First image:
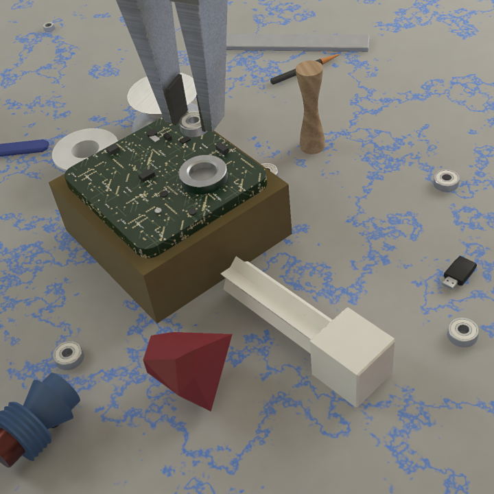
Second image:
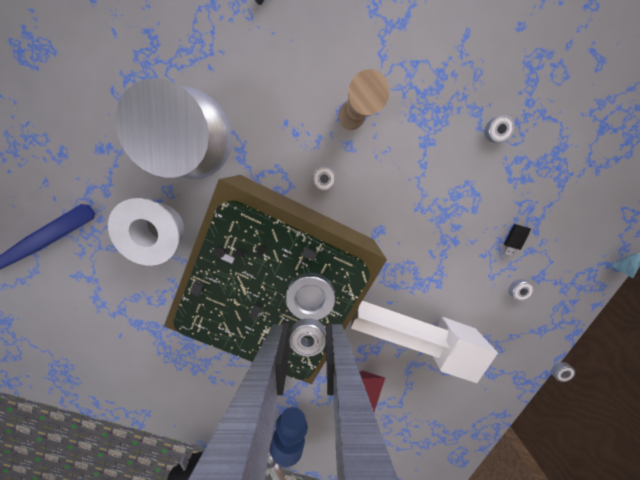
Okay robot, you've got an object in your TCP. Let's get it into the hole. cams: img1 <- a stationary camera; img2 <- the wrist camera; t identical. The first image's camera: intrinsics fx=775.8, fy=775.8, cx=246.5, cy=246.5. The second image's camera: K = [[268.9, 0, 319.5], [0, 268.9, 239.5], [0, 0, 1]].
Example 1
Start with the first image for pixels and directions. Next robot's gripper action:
It's lined up and straight, so guide it straight in.
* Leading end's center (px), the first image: (195,127)
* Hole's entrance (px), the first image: (202,170)
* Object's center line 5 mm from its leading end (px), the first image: (193,121)
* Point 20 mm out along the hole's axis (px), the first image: (198,145)
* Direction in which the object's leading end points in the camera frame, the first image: [0.09, 0.69, 0.72]
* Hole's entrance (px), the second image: (310,299)
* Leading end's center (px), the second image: (308,333)
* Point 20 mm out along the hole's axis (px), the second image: (309,317)
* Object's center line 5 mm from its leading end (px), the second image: (307,340)
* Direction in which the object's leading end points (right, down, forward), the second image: [0.00, -0.29, 0.96]
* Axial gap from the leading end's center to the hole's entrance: 34 mm
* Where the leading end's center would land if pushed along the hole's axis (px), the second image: (310,299)
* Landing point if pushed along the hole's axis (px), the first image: (202,170)
